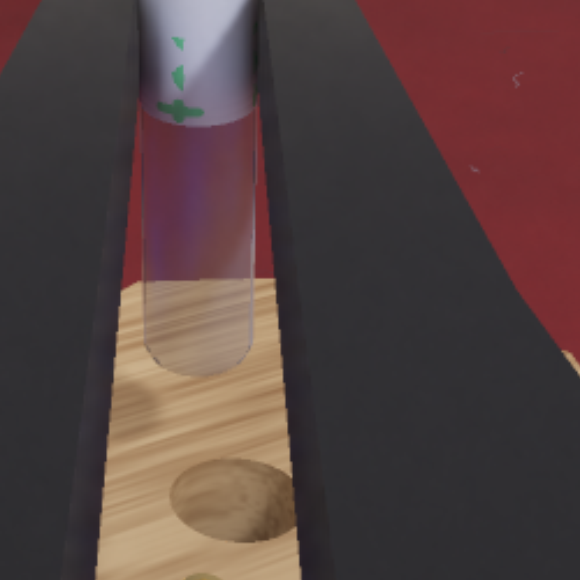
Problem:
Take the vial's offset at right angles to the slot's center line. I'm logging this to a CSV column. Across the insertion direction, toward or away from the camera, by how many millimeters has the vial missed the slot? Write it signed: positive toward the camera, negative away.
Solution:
-4
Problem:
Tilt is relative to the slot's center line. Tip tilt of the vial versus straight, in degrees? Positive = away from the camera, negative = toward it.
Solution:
+5°
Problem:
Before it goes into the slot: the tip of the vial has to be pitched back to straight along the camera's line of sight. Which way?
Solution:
Toward the lens
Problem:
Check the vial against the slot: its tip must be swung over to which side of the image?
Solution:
Left
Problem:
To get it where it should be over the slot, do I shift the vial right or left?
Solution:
right
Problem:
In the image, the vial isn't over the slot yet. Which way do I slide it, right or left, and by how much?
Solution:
Right, 4 mm
